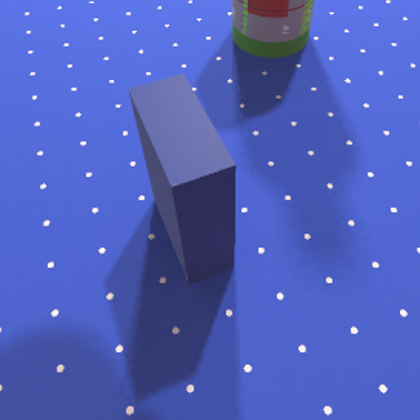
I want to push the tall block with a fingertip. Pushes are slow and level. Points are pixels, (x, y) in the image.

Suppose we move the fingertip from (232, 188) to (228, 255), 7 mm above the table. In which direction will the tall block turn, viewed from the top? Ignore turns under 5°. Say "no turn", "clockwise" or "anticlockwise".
clockwise
